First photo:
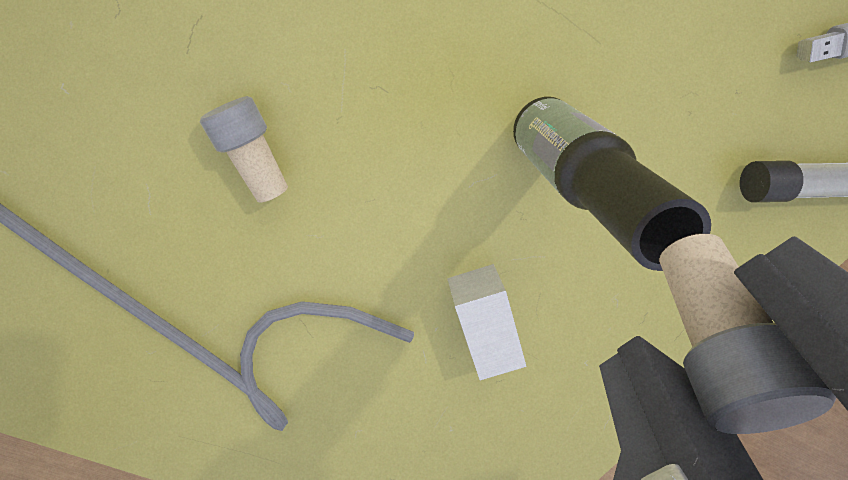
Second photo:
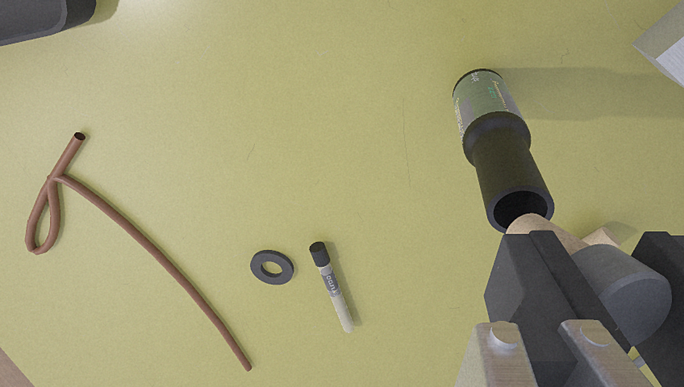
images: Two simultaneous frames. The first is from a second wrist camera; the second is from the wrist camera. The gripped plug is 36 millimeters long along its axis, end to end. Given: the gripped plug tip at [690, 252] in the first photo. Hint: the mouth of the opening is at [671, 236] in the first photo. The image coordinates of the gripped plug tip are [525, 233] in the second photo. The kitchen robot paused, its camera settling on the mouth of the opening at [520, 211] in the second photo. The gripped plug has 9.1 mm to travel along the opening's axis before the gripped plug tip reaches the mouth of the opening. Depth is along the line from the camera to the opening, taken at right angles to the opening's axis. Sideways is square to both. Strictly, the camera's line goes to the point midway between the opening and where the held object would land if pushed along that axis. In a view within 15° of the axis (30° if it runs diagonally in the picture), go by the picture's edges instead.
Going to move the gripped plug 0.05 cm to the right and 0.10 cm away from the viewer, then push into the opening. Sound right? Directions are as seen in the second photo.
Not yet. That move goes the wrong way. Swing the gripped plug's tail end 23° to the left and 2° away from the viewer, pivoting on its tip. Shift the gripped plug 0.05 cm to the right and 0.10 cm toward the viewer. Then push it straight in.
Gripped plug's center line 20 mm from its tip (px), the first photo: [731, 334]
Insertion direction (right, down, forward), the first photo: [-0.08, -0.45, 0.89]
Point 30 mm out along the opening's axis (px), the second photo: [546, 286]
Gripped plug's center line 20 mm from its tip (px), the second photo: [576, 273]
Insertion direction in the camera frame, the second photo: [0.16, -0.56, 0.81]
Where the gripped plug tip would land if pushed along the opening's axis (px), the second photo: [519, 214]
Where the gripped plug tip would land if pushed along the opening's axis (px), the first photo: [668, 233]
